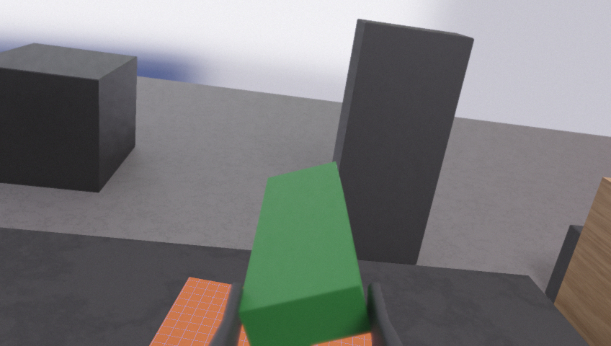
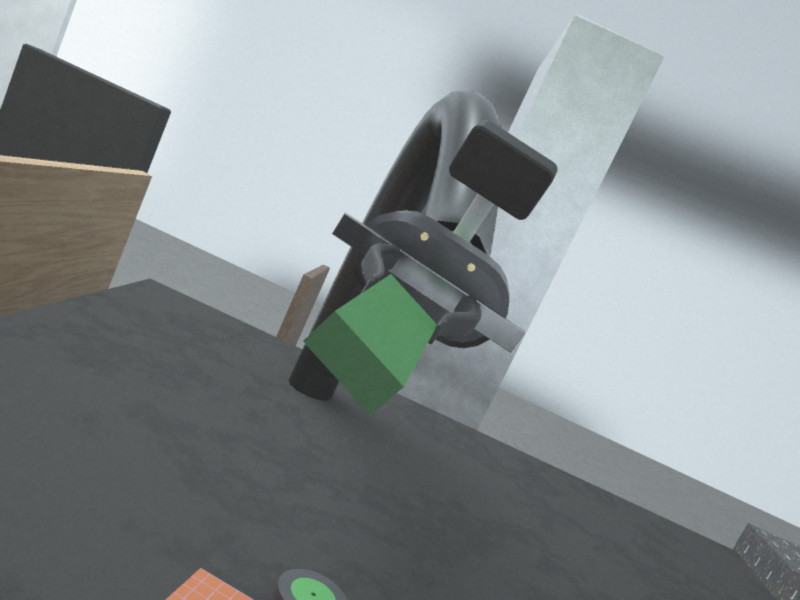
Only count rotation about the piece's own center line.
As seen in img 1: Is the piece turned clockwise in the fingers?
No
